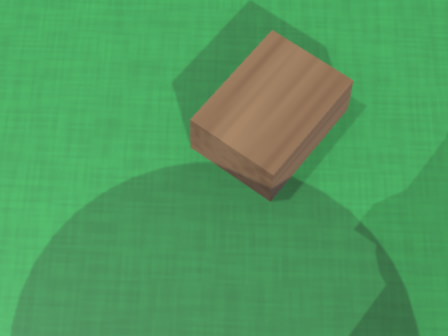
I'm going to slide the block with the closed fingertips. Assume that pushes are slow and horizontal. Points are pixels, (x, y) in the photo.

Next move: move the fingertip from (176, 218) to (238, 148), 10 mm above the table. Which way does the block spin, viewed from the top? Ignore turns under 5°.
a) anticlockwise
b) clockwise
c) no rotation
c
